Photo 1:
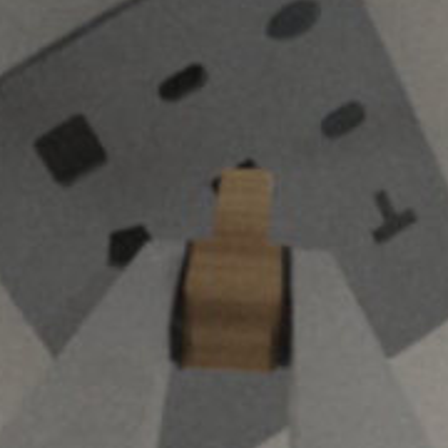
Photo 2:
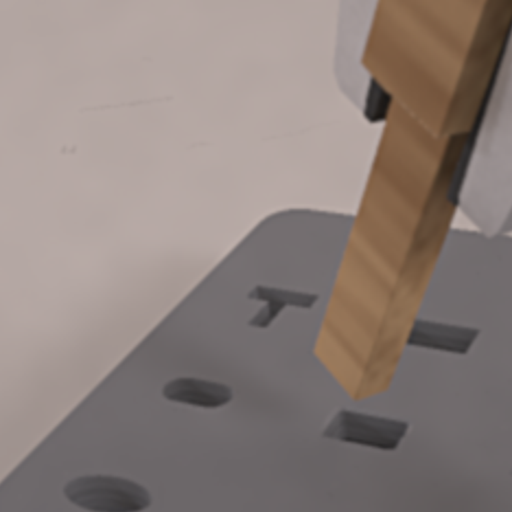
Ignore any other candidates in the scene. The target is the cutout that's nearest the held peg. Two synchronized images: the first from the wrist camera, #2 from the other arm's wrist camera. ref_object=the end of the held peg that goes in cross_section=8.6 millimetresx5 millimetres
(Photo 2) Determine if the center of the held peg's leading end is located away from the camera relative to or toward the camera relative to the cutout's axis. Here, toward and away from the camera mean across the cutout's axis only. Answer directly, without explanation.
Toward
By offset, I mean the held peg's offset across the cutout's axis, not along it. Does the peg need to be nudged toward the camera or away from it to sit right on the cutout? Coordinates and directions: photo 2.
Away from it
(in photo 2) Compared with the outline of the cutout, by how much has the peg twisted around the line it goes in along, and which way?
Clockwise, 30°.
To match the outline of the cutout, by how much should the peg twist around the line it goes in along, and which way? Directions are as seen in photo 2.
Anticlockwise, 30°.
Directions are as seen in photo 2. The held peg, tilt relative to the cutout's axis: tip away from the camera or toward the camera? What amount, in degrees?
Away, 10°
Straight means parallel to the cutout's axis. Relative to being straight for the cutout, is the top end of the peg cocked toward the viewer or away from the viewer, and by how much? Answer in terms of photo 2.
Toward the viewer, 10°
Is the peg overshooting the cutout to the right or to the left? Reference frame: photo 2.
left
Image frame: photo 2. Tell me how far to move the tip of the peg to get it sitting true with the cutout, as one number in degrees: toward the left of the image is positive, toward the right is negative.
-17°
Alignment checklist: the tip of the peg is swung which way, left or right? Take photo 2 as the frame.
left
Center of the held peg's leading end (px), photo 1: (246, 182)
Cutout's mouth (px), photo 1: (238, 183)
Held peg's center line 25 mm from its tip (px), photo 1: (239, 244)
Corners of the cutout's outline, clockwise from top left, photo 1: (209, 183), (253, 156), (267, 183), (224, 209)
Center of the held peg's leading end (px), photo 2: (350, 370)
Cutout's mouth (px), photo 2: (365, 426)
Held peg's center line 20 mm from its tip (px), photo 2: (399, 230)
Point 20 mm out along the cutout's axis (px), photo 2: (356, 280)
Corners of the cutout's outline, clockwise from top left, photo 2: (339, 405), (411, 420), (393, 448), (319, 433)
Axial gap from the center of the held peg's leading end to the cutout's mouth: 10.1 mm
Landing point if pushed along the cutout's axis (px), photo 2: (355, 441)
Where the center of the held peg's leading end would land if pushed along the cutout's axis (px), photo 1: (230, 169)
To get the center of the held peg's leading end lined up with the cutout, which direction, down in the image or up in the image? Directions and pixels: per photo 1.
Down
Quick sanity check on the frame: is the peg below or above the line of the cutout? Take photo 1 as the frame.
Above
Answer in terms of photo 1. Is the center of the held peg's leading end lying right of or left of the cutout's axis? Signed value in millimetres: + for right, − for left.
-1.4
